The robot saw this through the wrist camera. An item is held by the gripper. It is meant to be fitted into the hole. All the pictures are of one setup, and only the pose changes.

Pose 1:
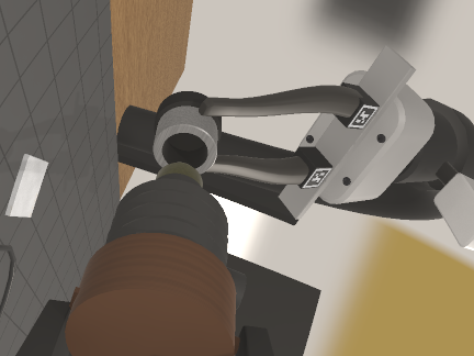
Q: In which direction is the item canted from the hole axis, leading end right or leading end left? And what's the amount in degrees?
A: right, 1.5 degrees
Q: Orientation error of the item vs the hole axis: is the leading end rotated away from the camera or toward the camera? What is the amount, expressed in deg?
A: away, 6.1 degrees
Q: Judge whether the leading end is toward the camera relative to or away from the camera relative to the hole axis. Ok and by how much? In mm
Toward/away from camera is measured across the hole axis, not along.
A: away, 5.6 mm
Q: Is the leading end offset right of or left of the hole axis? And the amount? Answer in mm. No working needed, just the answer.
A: left, 0.6 mm
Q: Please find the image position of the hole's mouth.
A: [184, 152]
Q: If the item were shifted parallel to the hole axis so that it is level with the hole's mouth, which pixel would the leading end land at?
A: [182, 163]

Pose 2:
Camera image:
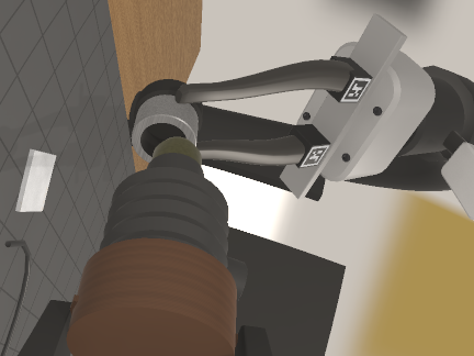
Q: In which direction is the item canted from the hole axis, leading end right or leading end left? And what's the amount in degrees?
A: right, 0.1 degrees
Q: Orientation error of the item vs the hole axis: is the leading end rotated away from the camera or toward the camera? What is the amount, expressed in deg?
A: toward, 0.6 degrees
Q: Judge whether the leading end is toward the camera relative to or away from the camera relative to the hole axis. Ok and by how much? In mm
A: toward, 2.4 mm
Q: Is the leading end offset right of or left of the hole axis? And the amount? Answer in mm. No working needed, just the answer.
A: right, 5.8 mm
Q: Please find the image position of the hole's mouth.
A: [163, 142]
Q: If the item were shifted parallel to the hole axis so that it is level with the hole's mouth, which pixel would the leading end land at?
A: [179, 139]

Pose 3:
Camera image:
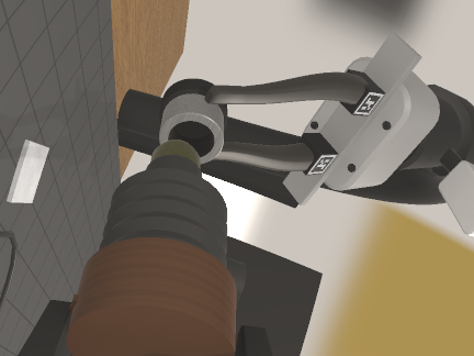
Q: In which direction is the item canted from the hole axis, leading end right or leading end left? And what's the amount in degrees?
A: 0.0 degrees
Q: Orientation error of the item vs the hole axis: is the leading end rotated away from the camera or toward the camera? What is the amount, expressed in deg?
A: 0.0 degrees
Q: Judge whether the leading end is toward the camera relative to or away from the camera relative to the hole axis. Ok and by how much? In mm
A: toward, 0.4 mm
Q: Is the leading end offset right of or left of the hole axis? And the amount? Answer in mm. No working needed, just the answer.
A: left, 4.8 mm
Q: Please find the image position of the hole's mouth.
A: [191, 140]
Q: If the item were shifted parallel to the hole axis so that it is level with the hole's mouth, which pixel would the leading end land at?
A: [178, 137]

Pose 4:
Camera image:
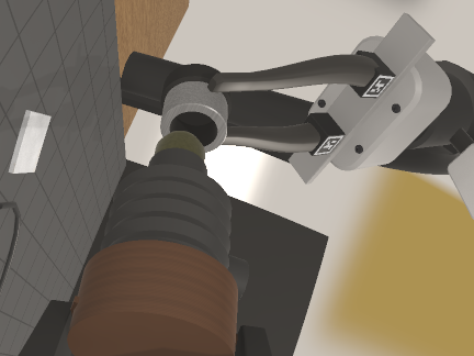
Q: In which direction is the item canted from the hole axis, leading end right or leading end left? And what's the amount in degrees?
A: right, 0.8 degrees
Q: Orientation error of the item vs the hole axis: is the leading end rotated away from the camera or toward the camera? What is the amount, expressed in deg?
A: away, 2.0 degrees
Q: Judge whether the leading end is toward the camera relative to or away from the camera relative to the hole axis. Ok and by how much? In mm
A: away, 0.5 mm
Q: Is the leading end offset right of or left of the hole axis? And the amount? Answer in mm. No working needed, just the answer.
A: left, 3.8 mm
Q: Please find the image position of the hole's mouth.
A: [193, 130]
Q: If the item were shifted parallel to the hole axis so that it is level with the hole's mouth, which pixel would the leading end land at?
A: [183, 130]

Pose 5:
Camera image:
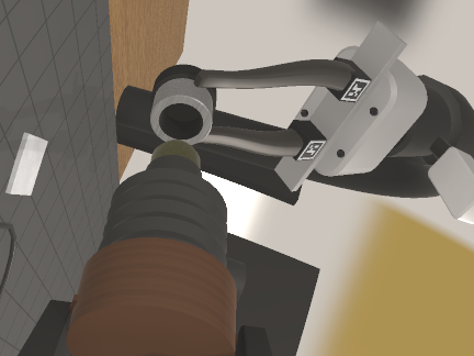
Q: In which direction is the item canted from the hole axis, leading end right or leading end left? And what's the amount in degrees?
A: 0.0 degrees
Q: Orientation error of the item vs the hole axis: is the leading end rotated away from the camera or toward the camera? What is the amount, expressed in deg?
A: 0.0 degrees
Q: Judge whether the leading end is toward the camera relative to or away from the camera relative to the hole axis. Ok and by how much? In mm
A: 0.0 mm
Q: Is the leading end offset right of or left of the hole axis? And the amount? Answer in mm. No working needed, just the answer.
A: 0.0 mm
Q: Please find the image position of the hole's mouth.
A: [180, 121]
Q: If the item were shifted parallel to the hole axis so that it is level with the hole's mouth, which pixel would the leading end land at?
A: [180, 121]

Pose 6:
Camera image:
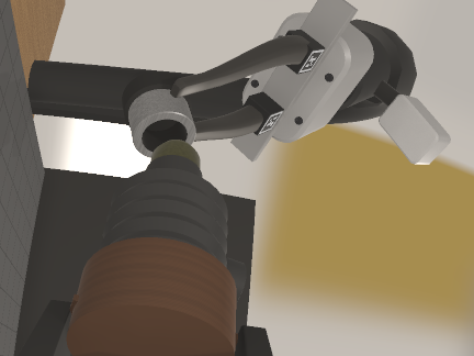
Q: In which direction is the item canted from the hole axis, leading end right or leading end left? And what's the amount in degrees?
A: right, 12.9 degrees
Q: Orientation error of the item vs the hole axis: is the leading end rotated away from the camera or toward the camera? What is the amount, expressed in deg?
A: away, 9.8 degrees
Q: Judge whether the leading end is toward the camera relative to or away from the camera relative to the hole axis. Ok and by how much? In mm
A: toward, 1.6 mm
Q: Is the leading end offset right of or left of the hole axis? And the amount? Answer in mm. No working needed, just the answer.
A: right, 2.8 mm
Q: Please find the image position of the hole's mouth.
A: [164, 136]
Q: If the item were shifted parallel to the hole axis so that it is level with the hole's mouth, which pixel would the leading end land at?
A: [171, 132]

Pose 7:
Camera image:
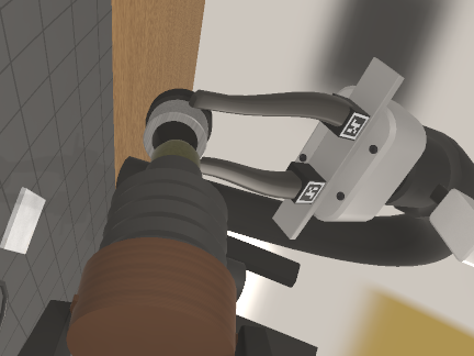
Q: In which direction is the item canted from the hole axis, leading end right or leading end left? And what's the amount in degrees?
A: left, 2.7 degrees
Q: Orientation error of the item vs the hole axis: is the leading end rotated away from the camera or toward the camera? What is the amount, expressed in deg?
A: toward, 10.4 degrees
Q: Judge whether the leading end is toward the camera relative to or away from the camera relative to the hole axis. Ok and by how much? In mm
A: toward, 0.6 mm
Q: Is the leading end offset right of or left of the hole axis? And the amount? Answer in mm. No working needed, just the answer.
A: right, 1.7 mm
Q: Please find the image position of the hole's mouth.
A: [174, 141]
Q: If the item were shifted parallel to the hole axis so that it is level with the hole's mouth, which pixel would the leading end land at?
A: [179, 141]

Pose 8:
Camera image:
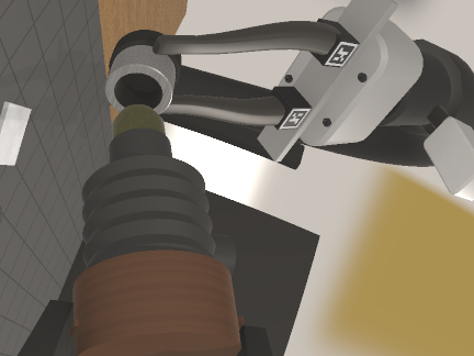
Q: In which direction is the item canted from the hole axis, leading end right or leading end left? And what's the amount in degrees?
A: left, 13.1 degrees
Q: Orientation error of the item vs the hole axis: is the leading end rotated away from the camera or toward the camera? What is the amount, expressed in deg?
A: toward, 6.5 degrees
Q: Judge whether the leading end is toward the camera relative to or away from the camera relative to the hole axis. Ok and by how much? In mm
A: toward, 1.1 mm
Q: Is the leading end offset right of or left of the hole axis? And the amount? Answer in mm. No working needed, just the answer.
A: right, 1.7 mm
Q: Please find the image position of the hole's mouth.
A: [138, 92]
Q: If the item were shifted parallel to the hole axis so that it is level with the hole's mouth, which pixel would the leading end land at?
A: [143, 91]
